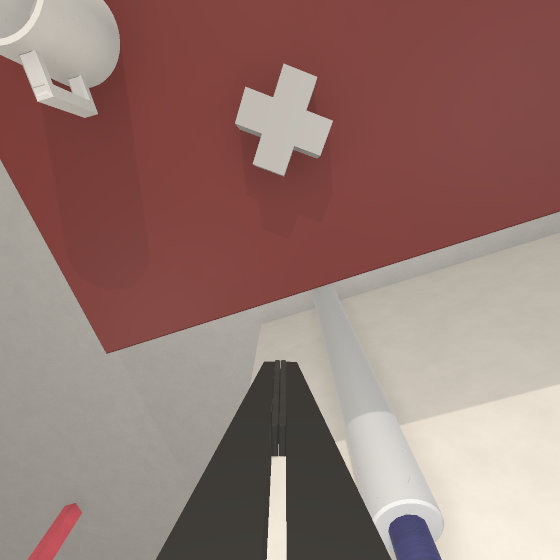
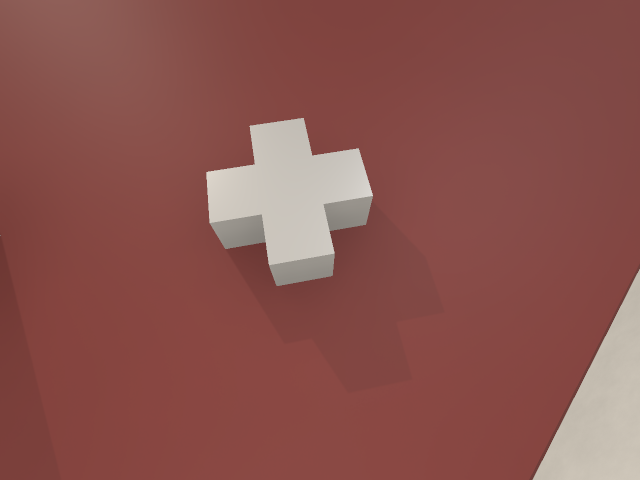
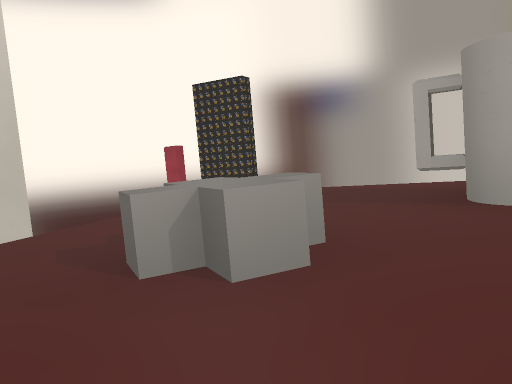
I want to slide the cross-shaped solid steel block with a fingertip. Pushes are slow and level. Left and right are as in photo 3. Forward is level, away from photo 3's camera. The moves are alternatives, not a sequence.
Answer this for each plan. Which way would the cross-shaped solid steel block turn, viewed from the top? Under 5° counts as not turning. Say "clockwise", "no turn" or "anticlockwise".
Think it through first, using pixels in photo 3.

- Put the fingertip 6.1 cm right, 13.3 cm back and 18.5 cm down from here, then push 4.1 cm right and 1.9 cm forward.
Center of mass: (224, 217)
Path: (121, 271) to (258, 245)
Looking along the push, its line passes 2.7 cm right of the center of mass.
Pushing on the right turns it counterclockwise.
Answer: anticlockwise

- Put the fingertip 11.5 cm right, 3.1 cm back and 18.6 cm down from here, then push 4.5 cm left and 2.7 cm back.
Center of mass: (224, 217)
Path: (283, 210) to (192, 226)
Looking along the push, its line passes 3.7 cm right of the center of mass.
Pushing on the right turns it counterclockwise.
Answer: anticlockwise

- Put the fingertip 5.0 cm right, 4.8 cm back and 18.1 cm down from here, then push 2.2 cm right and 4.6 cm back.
Center of mass: (224, 217)
Path: (153, 217) to (180, 230)
Looking along the push, its line passes 1.7 cm right of the center of mass.
Pushing on the right turns it counterclockwise.
Answer: anticlockwise

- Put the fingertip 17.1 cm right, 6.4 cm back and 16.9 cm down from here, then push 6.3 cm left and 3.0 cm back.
Center of mass: (224, 217)
Path: (405, 174) to (270, 192)
Looking along the push, its line passes 1.1 cm left of the center of mass.
Pushing on the left turns it clockwise.
Answer: clockwise

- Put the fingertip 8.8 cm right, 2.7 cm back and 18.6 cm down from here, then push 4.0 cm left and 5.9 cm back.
Center of mass: (224, 217)
Path: (232, 214) to (127, 242)
Looking along the push, its line passes 3.6 cm right of the center of mass.
Pushing on the right turns it counterclockwise.
Answer: anticlockwise

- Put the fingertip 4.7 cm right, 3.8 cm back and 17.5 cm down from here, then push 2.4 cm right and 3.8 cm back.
Center of mass: (224, 217)
Path: (151, 203) to (184, 209)
Looking along the push, its line passes 0.8 cm right of the center of mass.
Pushing on the right turns it counterclockwise.
Answer: anticlockwise
